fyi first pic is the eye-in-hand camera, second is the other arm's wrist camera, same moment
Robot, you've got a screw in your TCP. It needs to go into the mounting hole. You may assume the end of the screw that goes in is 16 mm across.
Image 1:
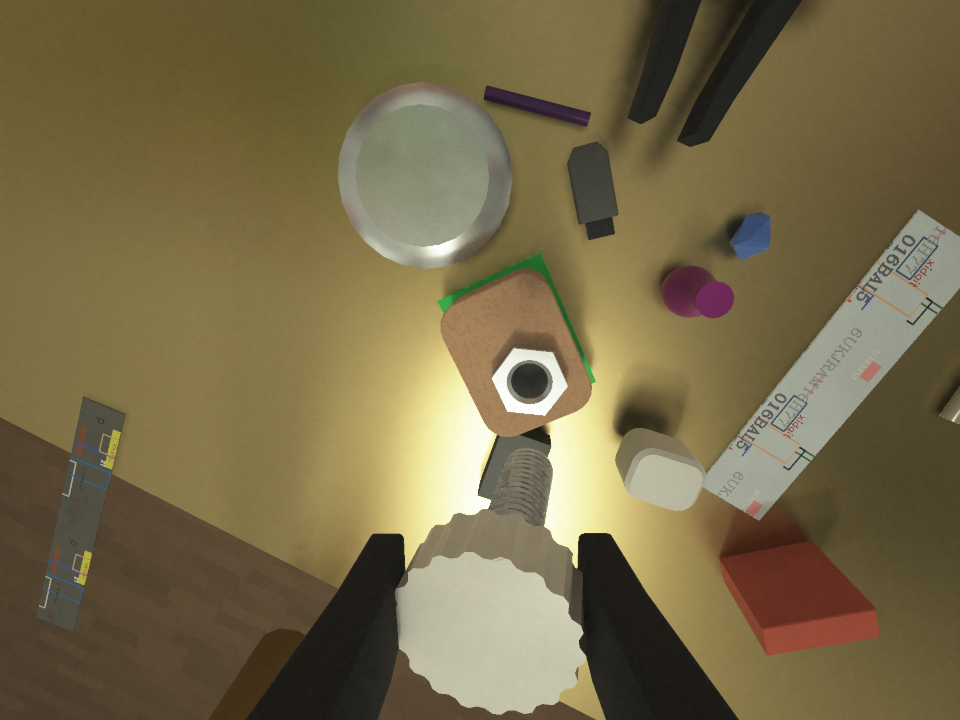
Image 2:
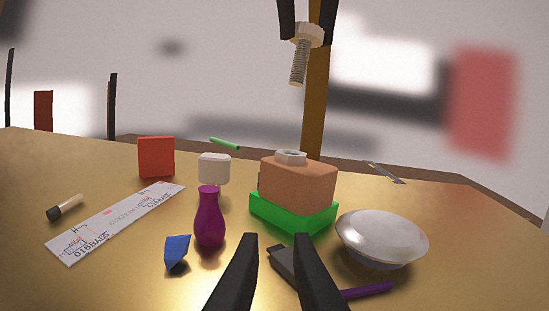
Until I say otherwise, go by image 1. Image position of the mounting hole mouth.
(529, 382)
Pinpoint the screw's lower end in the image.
(528, 469)
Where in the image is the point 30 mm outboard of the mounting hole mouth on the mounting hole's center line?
(530, 404)
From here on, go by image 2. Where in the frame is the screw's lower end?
(295, 85)
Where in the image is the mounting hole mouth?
(291, 152)
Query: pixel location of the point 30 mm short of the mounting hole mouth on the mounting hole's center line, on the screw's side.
(294, 122)
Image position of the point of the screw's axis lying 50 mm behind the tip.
(304, 41)
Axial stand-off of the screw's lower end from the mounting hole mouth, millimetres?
68.1 mm
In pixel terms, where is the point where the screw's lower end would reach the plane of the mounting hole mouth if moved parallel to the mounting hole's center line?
(288, 150)
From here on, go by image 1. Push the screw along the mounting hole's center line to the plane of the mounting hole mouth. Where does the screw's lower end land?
(527, 400)
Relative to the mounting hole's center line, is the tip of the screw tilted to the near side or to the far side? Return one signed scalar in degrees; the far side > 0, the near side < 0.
-3
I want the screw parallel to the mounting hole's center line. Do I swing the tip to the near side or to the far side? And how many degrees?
far side, 3 degrees
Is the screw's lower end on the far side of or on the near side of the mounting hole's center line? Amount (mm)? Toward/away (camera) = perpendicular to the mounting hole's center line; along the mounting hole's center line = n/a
far side, 8.4 mm
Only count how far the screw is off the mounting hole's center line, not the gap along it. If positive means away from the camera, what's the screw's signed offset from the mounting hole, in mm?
+8.4 mm
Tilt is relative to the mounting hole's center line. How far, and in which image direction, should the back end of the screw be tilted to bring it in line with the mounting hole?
8° to the right
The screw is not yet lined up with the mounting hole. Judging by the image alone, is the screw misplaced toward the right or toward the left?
Toward the left
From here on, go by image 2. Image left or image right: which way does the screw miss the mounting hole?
Image left
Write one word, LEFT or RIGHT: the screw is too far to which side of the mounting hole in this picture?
LEFT
